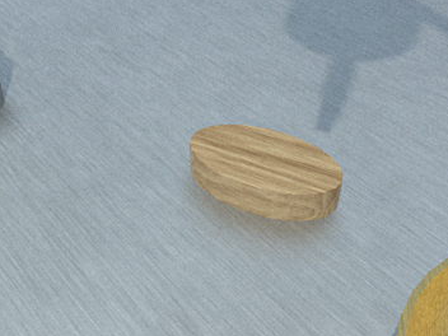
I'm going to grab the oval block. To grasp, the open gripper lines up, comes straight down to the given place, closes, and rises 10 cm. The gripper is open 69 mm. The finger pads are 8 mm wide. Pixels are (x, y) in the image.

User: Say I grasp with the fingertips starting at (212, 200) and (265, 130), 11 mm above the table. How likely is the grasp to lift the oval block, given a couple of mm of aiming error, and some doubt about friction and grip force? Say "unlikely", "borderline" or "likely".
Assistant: likely
